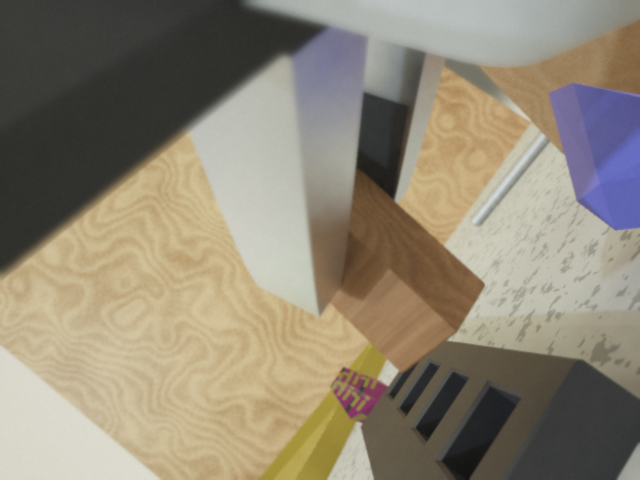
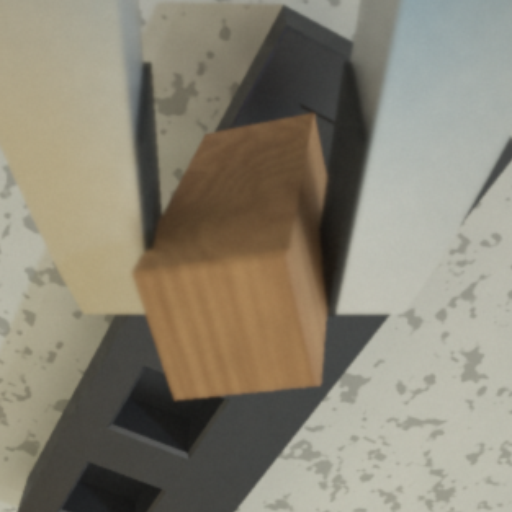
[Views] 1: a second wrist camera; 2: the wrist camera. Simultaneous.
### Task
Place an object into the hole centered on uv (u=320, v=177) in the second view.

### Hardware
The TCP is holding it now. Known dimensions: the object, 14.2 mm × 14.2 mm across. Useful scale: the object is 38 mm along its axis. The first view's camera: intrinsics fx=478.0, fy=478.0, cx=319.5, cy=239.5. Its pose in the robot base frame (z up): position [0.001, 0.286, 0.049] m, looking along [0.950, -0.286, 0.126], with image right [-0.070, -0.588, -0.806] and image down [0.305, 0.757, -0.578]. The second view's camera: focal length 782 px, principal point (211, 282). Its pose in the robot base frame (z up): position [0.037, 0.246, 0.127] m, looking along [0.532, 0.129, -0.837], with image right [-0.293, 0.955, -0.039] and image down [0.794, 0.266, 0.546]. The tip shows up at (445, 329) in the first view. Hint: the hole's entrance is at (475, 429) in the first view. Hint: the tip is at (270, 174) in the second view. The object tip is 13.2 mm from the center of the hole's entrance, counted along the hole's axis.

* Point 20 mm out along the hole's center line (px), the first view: (373, 354)
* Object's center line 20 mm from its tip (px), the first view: (356, 245)
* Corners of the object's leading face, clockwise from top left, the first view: (435, 326), (484, 287), (457, 332), (405, 371)
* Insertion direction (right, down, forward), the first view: [0.81, 0.58, -0.13]
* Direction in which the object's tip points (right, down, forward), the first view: [0.71, 0.68, -0.15]
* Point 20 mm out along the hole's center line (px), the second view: (332, 245)
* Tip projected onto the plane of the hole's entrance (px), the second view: (268, 135)
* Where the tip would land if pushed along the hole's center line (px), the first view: (514, 379)
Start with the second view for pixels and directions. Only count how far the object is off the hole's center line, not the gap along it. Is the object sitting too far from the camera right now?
No
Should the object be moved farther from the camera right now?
Yes
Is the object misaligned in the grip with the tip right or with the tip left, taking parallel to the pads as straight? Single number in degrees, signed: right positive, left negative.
+9
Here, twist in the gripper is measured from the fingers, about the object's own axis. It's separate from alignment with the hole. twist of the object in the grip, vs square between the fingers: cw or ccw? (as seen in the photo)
ccw
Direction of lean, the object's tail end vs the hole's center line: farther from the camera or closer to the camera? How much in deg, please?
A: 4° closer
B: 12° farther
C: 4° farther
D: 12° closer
A
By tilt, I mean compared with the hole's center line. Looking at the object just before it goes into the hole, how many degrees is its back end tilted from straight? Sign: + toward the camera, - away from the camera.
+4°
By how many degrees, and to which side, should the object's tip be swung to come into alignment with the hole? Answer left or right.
7 degrees, left
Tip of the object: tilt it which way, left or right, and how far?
7° to the left
